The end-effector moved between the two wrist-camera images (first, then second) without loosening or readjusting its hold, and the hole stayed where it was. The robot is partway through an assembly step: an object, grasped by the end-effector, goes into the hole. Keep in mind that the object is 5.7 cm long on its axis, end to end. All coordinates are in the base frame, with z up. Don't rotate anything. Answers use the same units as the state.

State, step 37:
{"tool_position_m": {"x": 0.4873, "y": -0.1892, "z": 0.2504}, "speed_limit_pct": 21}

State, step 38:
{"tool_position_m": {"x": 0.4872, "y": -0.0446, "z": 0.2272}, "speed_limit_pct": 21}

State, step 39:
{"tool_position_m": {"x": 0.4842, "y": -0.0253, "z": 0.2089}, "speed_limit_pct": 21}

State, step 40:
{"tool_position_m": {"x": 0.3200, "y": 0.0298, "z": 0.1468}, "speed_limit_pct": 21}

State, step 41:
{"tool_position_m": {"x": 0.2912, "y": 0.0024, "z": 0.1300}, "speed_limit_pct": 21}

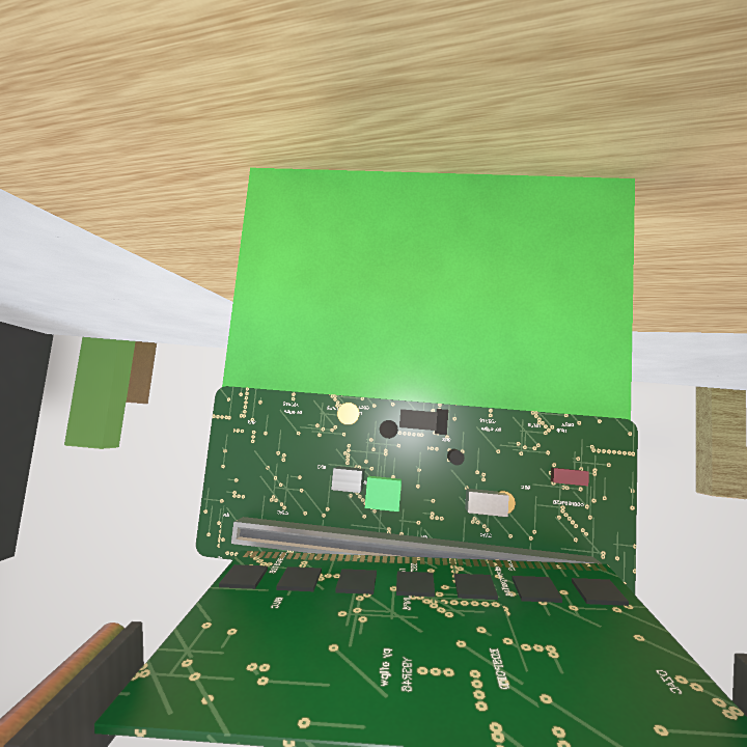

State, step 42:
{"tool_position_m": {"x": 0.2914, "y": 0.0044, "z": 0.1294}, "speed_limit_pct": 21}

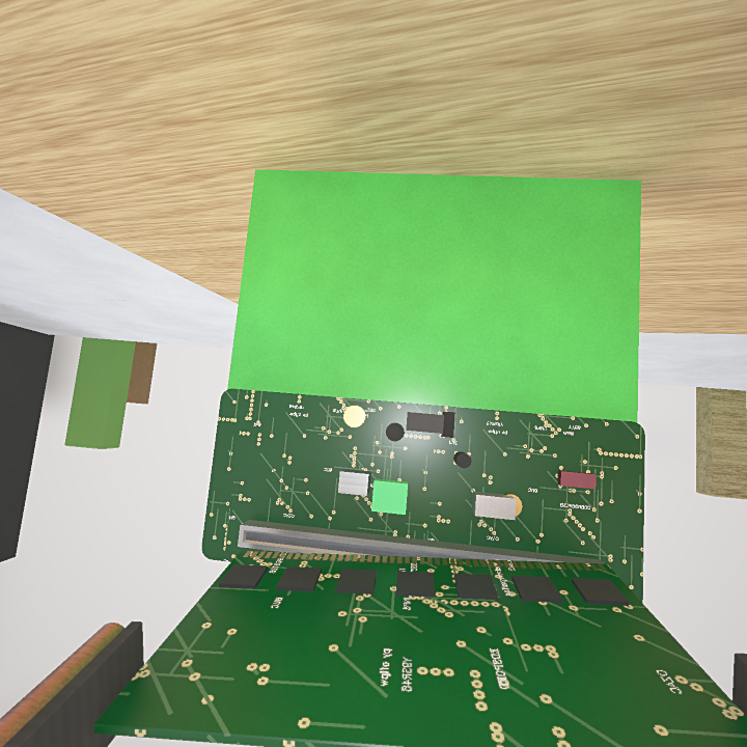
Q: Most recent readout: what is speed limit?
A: 21%

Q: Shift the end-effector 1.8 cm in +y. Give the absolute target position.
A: {"x": 0.2914, "y": 0.0224, "z": 0.1294}
